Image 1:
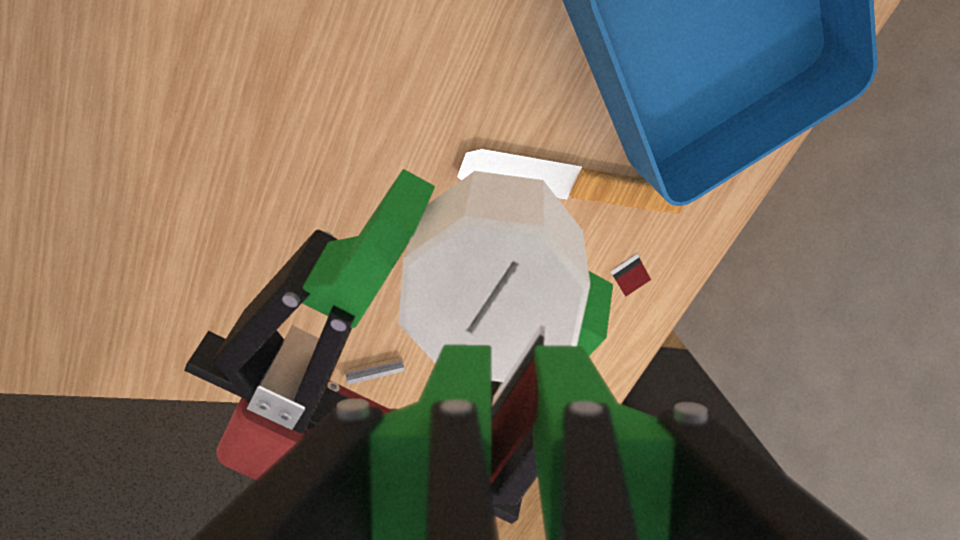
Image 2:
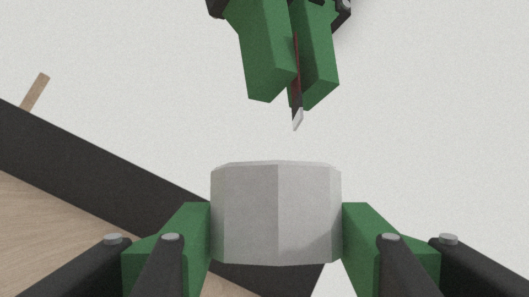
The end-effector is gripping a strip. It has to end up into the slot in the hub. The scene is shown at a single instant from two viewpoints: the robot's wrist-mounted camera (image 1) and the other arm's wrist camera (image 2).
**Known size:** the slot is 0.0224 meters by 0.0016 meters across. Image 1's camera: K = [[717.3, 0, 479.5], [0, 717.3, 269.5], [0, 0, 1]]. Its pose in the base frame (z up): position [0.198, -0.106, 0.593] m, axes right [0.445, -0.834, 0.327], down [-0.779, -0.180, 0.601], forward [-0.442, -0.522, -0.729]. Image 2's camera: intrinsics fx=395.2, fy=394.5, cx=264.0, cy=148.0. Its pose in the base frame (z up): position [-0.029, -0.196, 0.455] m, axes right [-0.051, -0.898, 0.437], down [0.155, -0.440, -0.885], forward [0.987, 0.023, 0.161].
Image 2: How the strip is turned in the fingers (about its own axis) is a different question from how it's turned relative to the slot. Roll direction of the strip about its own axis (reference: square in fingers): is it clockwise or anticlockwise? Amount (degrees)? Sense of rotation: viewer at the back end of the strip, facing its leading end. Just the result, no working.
clockwise, 27°
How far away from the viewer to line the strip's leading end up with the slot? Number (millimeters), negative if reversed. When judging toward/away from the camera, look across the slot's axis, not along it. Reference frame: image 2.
+2.2
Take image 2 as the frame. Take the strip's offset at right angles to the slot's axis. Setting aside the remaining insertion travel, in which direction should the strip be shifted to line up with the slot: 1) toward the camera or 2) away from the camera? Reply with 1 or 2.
2
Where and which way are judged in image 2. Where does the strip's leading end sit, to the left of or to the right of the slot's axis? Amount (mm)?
right, 9.7 mm
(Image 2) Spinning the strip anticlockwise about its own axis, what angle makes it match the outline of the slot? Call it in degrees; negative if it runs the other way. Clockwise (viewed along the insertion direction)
-3
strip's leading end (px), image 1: (518, 362)
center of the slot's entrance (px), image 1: (491, 298)
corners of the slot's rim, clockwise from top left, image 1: (512, 261), (518, 264), (471, 334), (465, 331)
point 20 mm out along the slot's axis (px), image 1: (486, 345)
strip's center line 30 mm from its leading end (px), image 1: (507, 452)
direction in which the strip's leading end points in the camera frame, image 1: [0.12, -0.43, 0.89]
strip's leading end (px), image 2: (297, 125)
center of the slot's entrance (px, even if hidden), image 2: (272, 168)
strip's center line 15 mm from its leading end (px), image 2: (295, 86)
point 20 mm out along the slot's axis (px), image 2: (272, 116)
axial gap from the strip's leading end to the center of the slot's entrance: 15.8 mm
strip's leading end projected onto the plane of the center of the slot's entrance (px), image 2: (298, 167)
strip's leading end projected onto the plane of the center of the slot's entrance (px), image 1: (520, 325)
